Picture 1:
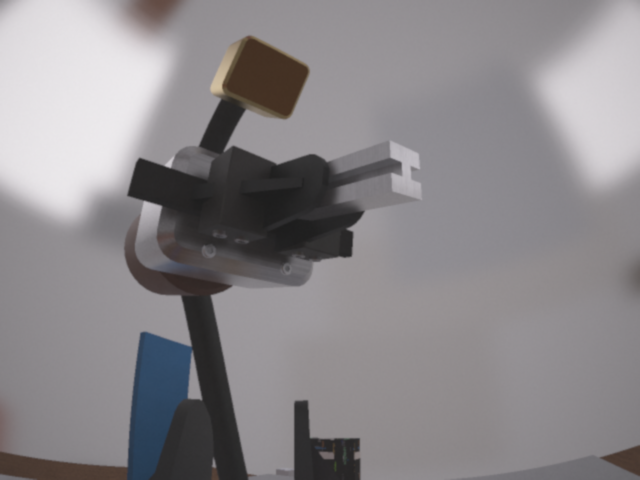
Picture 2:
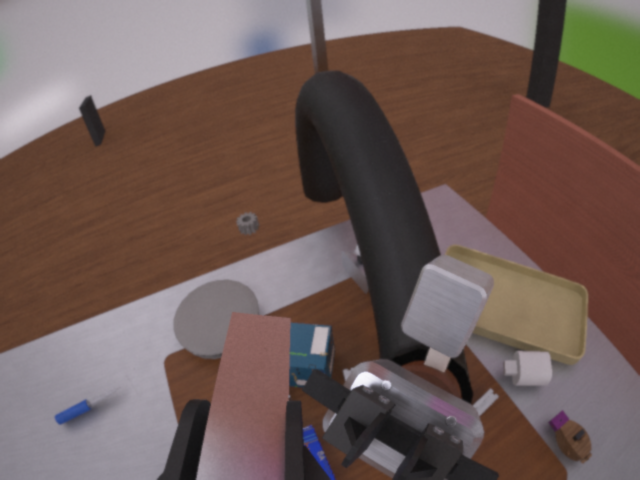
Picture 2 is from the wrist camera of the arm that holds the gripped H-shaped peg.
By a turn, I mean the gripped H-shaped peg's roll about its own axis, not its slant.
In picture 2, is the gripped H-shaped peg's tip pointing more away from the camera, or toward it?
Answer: Away

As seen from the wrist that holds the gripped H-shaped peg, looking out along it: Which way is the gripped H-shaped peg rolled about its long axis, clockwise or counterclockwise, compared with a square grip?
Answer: Clockwise

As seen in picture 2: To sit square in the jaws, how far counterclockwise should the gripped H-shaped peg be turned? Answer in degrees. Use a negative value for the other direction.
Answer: 8.9

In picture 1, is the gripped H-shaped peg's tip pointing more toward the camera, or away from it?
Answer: Toward

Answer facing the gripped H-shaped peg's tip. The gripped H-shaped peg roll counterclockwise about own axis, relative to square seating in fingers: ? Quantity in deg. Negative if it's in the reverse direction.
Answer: 8.9

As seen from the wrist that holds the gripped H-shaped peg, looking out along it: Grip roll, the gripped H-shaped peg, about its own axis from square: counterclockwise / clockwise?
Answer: Clockwise
